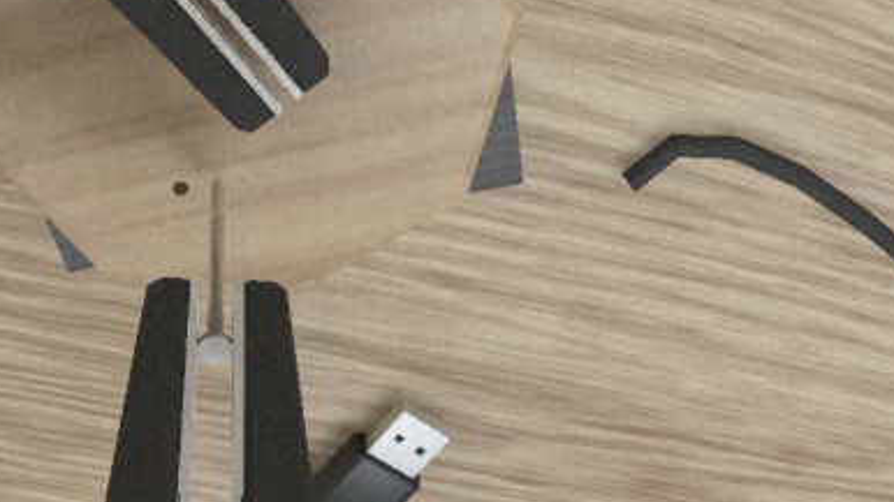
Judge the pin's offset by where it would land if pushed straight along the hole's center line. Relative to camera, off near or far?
Near

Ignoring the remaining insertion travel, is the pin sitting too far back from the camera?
No.

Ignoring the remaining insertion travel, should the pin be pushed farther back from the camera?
Yes.

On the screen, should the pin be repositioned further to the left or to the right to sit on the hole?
It should be repositioned further to the left.
